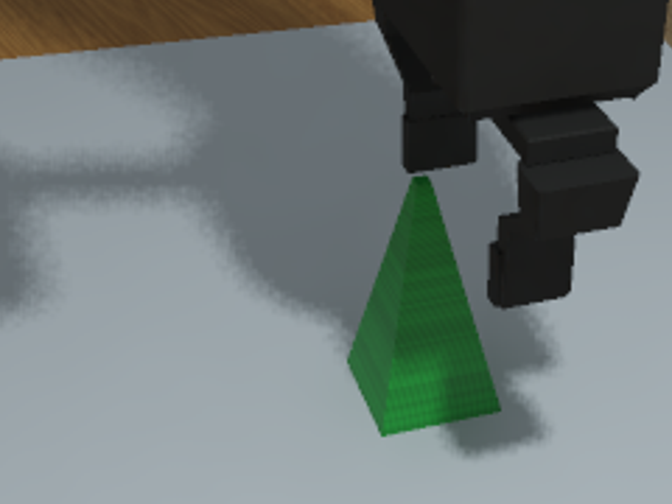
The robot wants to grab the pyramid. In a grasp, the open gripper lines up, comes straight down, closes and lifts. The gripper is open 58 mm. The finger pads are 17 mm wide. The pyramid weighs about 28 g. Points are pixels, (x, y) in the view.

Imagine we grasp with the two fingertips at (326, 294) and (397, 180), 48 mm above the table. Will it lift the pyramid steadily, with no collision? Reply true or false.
false
